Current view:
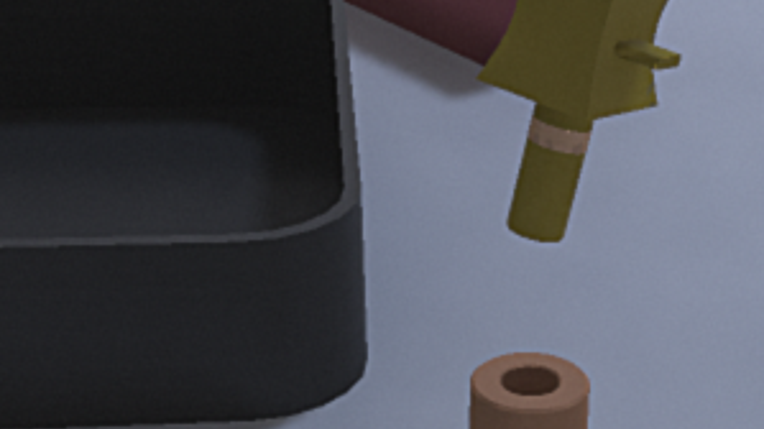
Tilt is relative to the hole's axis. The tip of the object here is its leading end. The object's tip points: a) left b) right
a
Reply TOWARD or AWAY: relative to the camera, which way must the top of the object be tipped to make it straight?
TOWARD
